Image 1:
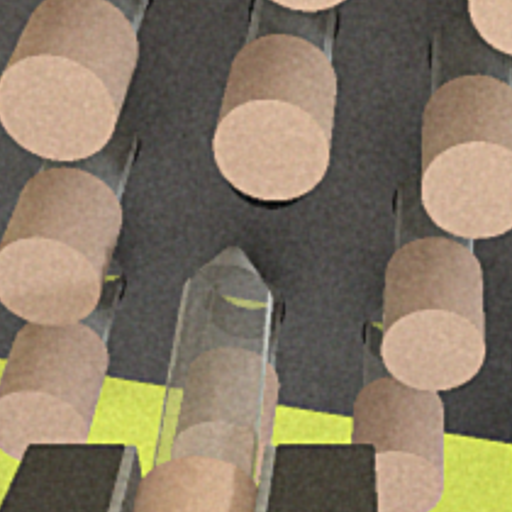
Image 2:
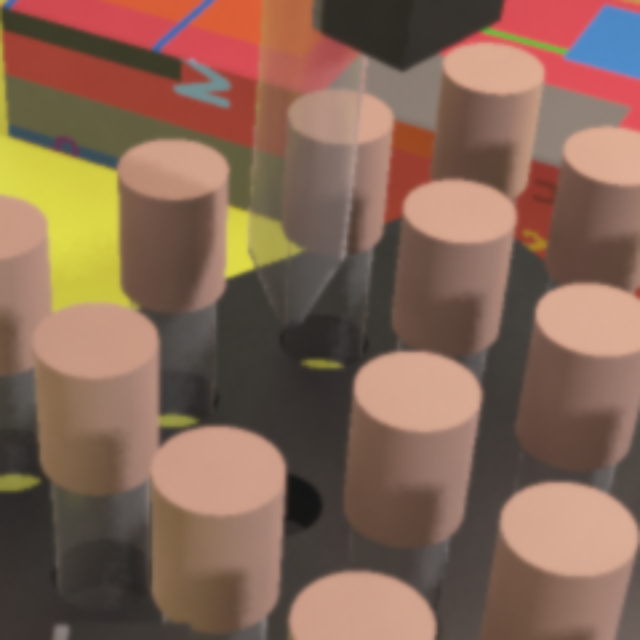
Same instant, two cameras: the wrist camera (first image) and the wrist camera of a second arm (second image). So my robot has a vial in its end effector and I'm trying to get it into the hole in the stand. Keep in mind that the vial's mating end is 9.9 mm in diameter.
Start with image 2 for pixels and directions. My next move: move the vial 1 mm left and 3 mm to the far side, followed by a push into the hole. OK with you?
Not yet. That move goes the wrong way. Move the vial 1 mm left and 3 mm to the near side. Then slide it straight in.
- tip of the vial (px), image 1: (233,255)
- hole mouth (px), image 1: (268,173)
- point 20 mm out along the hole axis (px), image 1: (253,261)
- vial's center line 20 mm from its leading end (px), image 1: (218,363)
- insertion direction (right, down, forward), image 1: [-0.01, -0.65, 0.76]
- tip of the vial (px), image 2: (290,318)
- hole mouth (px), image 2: (273,503)
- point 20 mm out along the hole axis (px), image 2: (281,361)
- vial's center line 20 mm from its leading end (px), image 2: (304,153)
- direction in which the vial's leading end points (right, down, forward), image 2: [-0.06, 0.69, 0.72]
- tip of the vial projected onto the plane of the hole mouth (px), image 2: (280,484)
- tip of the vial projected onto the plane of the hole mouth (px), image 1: (252,153)
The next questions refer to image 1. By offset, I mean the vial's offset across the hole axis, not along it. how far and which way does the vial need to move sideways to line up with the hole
2 mm right
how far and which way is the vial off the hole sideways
2 mm left
